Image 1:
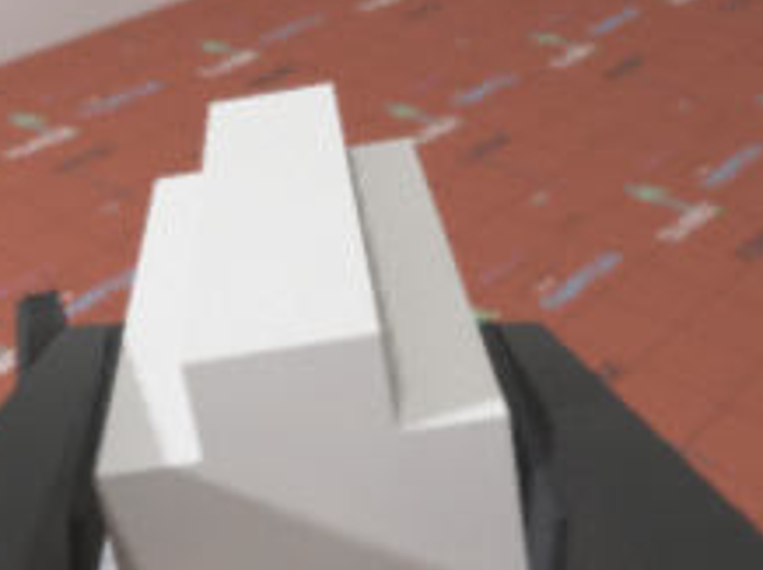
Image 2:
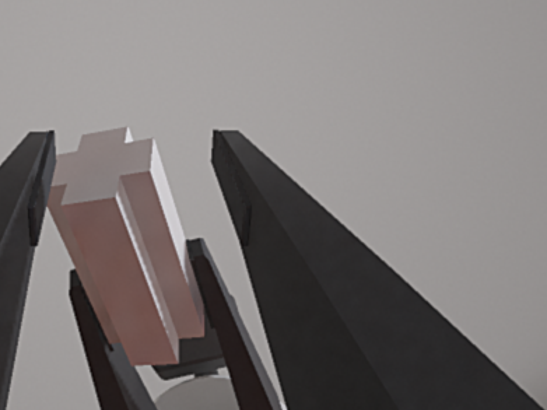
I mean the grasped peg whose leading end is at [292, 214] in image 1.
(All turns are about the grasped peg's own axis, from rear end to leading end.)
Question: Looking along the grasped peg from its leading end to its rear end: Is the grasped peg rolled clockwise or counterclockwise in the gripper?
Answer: Clockwise
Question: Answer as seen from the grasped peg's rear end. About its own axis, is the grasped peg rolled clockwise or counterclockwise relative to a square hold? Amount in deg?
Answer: 10° counterclockwise
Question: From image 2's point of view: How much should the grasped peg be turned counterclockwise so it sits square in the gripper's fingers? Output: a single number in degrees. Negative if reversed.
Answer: 10
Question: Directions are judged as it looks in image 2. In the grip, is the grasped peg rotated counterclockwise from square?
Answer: No
